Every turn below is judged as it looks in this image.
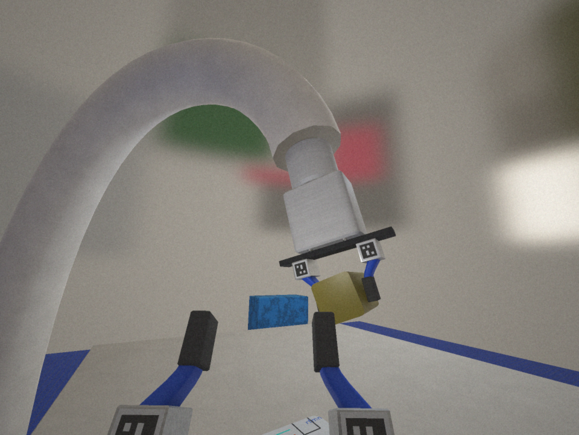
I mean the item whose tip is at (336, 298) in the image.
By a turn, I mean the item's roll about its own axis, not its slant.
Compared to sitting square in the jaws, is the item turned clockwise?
No
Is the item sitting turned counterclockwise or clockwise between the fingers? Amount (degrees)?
Counterclockwise, 8 degrees
